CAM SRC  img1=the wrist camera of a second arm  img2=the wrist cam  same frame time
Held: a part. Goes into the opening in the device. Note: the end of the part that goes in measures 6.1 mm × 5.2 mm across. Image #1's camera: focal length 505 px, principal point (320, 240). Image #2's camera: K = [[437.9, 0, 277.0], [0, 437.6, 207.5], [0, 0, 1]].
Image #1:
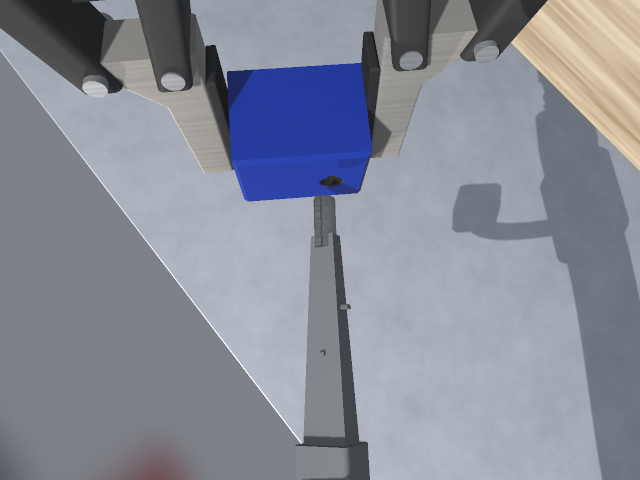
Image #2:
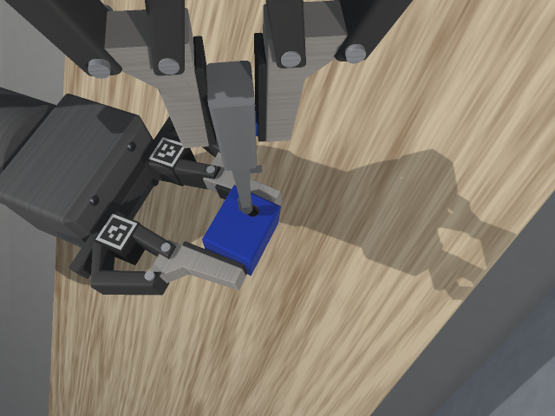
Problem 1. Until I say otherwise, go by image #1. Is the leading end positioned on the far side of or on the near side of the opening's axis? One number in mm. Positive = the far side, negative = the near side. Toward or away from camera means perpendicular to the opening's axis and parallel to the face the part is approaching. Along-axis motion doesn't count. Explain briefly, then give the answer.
Image #1: leading end at (324, 198), opening at (331, 181)
Image #2: leading end at (246, 208), opening at (252, 210)
Let g be the gap along the axis, d the offset away from image #1's camera, and s the offset to the right in image #1
s ≈ -2.1 mm
In image #1 it looks 3.9 mm out along the axis: 0.93 g + 0.36 d = 3.9
In image #2 it looks -2.7 mm across the axis (right is positive): 0.93 d + 0.37 s = -2.7
Solving: g = 5.0 mm, d = -2.1 mm
=> -2.1
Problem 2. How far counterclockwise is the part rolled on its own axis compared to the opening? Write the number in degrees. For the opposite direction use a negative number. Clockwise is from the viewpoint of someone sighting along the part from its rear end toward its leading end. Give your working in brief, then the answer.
Across its leading end, its midline runs from (315, 201) to (333, 196)
Matched to the opening, that would run from (313, 199) to (335, 198)
So it's rolled about 32° counterclockwise
=> 32
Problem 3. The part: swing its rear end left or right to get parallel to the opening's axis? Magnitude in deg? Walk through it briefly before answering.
Leading end at (324, 198)
50 mm back along its center line: (330, 417)
If it were straight, that would be at (346, 416)
The difference has a component of 15.3 px left
At about 4.63 px/mm, that's 15.3 / 4.63 = 3.3 mm
Its rear end leans asin(3.3 / 50) = 4° that way, so its leading end points right
=> right, 4 deg
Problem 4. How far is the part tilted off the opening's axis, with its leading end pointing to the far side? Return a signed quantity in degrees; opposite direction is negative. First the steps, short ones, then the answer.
If it were straight, the part would be seen about 71° from end-on
It's seen about 70° from end-on
Its rear end leans 71 - 70 = 1° to the near side, so its leading end points to the far side
=> 1
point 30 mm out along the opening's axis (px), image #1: (343, 301)
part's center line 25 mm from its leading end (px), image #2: (244, 187)
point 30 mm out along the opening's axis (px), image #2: (253, 181)
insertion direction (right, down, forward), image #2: [-0.06, 0.40, 0.92]
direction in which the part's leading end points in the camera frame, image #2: [-0.02, 0.35, 0.94]
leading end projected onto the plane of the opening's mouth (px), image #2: (247, 213)
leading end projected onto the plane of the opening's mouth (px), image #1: (322, 179)
